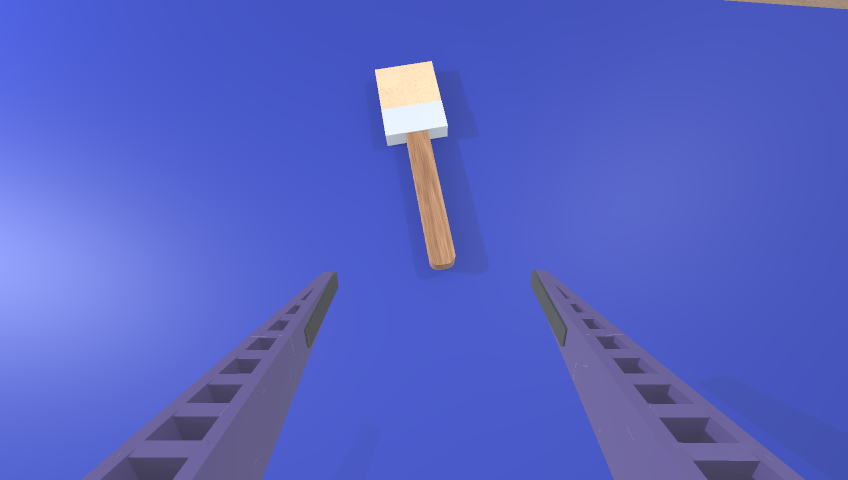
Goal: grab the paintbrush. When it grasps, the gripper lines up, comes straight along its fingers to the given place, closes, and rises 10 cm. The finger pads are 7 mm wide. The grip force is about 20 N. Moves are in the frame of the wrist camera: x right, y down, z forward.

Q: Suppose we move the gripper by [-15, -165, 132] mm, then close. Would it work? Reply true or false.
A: false

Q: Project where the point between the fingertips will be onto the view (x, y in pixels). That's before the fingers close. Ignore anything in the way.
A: [409, 54]

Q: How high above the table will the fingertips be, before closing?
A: 31 mm
